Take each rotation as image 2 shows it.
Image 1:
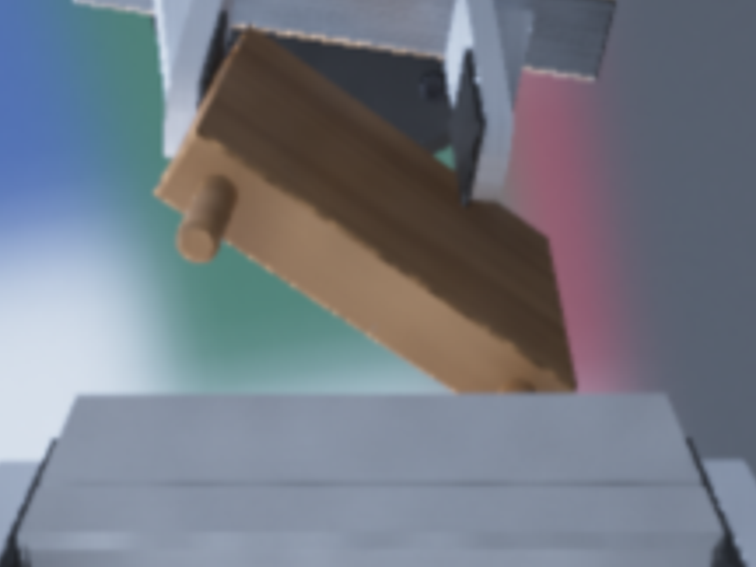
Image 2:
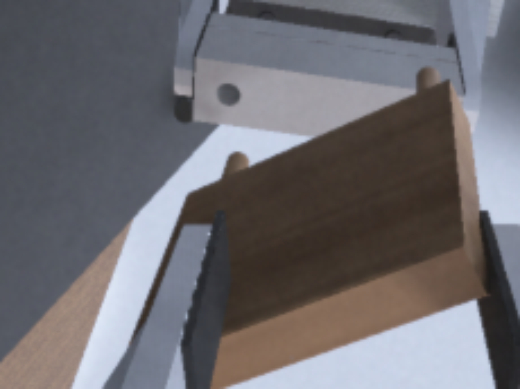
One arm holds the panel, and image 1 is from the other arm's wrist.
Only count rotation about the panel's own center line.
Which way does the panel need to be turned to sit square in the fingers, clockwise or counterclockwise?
Clockwise

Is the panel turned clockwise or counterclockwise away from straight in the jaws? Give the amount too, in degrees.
Counterclockwise, 27°

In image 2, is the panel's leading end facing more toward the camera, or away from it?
Away
